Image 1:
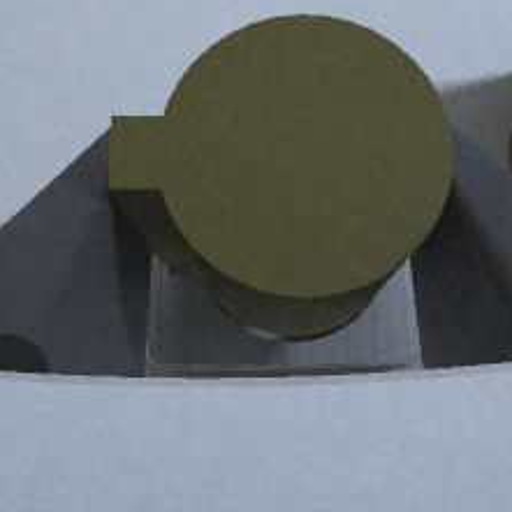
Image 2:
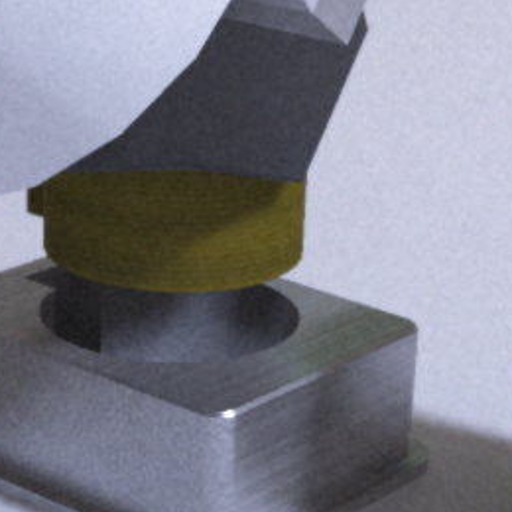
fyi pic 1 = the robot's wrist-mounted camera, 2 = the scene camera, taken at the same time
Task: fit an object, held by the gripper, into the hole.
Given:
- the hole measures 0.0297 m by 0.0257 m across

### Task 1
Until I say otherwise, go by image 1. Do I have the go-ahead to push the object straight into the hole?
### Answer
Yes. It's lined up and straight, so push it straight in.

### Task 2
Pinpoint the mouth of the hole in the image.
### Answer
(293, 249)

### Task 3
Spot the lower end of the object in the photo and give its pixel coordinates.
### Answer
(294, 238)

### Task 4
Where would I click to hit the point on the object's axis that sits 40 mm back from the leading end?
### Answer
(305, 153)

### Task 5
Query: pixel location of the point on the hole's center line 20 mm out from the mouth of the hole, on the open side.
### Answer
(296, 219)

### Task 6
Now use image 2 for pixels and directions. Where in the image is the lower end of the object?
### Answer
(173, 245)

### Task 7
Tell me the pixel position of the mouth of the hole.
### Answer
(170, 312)

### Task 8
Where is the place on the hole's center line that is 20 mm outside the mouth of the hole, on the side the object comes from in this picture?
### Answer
(176, 116)

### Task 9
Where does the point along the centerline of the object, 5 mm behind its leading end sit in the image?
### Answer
(175, 197)

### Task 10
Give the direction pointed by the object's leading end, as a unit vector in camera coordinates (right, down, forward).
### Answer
[-0.05, 0.93, 0.36]

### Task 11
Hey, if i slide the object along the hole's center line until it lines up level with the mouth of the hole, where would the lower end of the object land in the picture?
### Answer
(171, 311)

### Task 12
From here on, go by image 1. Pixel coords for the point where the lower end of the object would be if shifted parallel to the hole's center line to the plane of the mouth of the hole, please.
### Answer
(293, 247)

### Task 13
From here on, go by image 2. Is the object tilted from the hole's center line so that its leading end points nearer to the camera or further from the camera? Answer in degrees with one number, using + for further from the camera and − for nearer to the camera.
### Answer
0
